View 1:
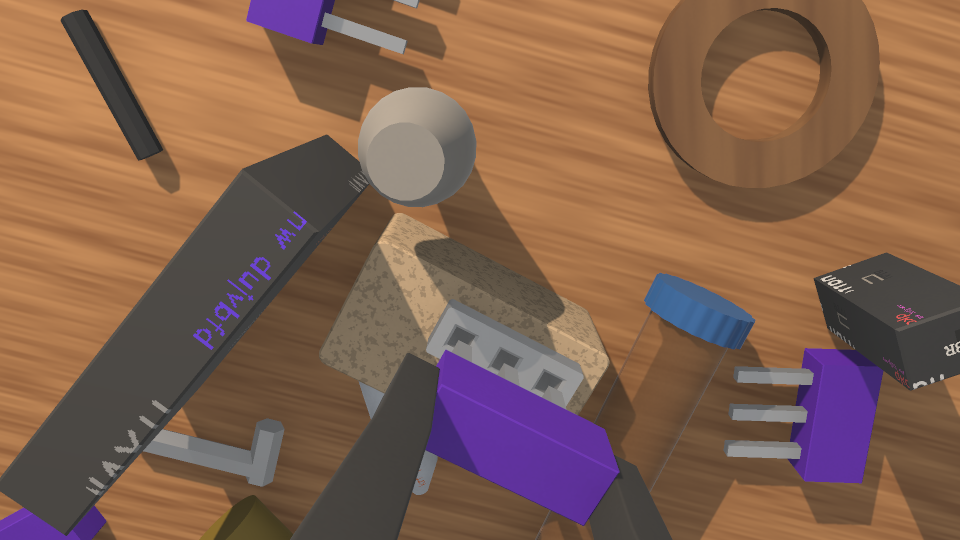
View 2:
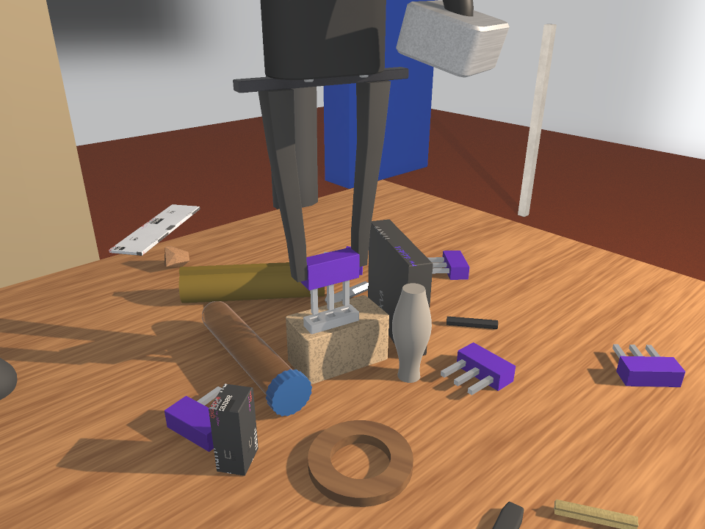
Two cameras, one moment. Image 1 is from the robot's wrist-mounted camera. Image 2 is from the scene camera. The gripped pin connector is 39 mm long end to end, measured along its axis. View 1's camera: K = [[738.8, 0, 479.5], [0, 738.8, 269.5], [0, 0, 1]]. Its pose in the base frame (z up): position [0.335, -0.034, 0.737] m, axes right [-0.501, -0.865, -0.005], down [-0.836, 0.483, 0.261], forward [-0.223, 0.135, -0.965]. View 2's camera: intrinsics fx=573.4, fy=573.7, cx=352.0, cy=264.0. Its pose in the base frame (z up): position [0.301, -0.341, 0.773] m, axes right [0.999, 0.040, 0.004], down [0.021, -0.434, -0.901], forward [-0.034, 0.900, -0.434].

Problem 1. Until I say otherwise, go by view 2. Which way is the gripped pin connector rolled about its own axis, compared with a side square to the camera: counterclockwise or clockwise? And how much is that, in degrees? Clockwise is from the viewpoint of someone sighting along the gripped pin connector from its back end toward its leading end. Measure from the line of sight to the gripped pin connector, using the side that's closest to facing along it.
Counterclockwise, 27 deg
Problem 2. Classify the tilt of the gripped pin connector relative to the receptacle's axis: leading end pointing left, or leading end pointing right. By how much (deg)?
0 deg
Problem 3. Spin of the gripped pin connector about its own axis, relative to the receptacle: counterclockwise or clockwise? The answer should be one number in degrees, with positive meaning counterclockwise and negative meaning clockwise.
0
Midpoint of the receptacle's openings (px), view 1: [505, 363]
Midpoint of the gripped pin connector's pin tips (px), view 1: [507, 372]
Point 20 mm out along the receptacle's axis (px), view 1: [507, 399]
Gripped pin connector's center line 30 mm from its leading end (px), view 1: [512, 433]
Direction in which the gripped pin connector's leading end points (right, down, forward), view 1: [0.00, -0.26, 0.96]
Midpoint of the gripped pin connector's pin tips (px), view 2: [330, 308]
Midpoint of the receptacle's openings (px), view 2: [331, 314]
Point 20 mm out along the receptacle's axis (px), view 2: [331, 288]
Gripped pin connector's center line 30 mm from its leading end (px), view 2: [329, 269]
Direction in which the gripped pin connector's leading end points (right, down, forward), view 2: [0.00, 0.90, 0.44]
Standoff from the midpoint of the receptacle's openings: 4.7 mm
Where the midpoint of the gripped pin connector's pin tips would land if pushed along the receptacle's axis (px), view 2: [330, 314]
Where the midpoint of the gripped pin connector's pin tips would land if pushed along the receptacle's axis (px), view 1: [506, 365]
